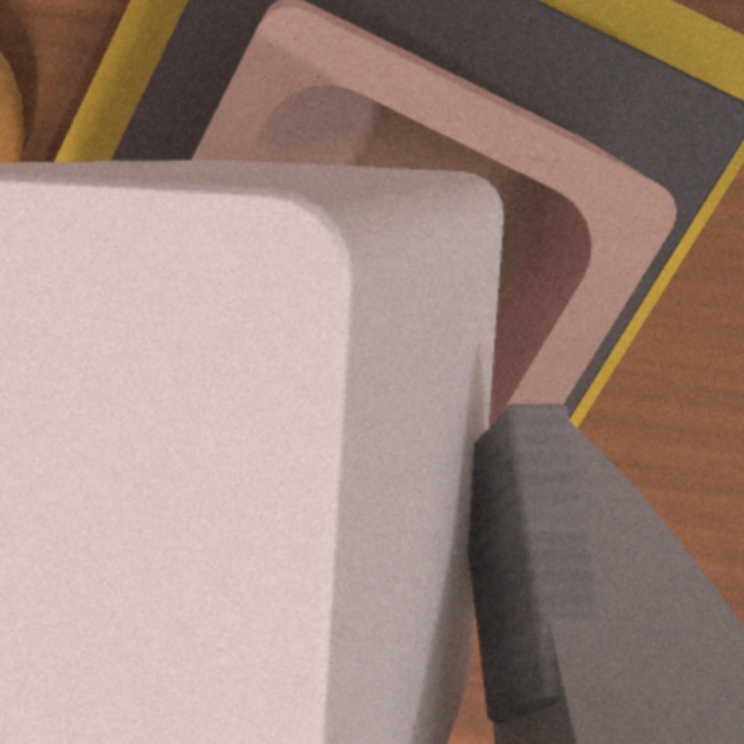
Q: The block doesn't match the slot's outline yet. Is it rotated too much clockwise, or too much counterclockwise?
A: It's rotated too much counterclockwise.
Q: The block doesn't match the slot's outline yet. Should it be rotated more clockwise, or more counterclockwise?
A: It should be rotated more clockwise.
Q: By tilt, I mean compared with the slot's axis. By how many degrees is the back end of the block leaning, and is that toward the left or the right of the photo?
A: 14°, toward the left.
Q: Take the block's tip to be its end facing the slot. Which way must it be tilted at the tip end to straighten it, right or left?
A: left
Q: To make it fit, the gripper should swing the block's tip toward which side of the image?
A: Left
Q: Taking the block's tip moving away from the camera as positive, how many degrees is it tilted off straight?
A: 9°
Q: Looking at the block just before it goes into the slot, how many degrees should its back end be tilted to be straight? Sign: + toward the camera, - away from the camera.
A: -9°
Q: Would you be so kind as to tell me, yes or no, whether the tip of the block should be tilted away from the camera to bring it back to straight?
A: No
